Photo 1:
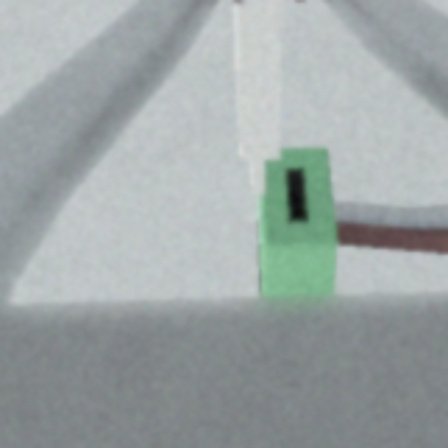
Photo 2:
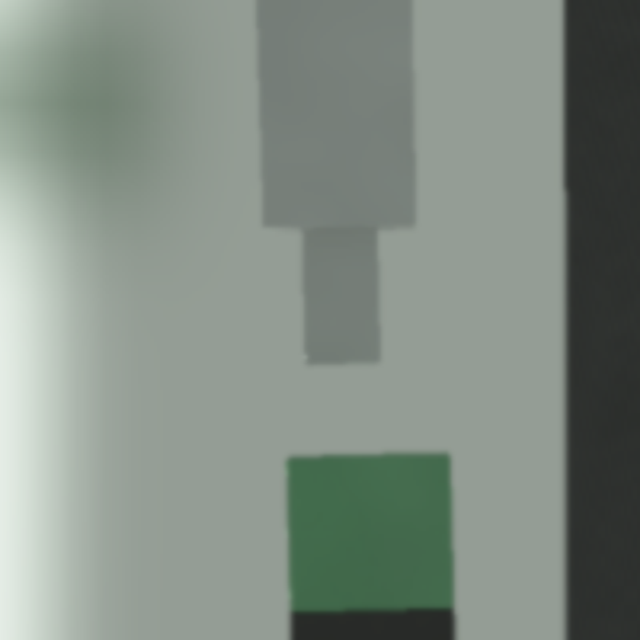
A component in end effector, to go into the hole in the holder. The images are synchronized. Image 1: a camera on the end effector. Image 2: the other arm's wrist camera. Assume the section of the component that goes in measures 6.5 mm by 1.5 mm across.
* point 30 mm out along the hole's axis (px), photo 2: [357, 95]
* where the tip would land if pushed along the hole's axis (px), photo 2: [345, 454]

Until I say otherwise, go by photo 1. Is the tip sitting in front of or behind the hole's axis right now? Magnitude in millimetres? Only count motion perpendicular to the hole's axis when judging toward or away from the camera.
in front, 2 mm
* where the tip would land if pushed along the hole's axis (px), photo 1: [256, 208]

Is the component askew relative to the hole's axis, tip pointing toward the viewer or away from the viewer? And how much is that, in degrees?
0°
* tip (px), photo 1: [256, 170]

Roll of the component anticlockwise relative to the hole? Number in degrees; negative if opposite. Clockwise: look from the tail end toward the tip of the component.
0
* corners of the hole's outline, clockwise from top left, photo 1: [284, 167], [304, 167], [309, 222], [288, 223]
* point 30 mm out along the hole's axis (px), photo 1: [301, 33]
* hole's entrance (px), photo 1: [296, 194]

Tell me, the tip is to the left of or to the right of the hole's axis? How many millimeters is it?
left, 5 mm

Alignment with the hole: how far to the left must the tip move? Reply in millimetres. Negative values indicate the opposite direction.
-5
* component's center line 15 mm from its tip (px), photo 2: [338, 190]

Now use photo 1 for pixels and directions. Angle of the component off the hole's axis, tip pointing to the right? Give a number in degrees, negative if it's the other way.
0
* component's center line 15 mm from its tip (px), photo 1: [256, 90]
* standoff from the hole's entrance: 8 mm
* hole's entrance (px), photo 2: [366, 454]
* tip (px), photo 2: [342, 364]
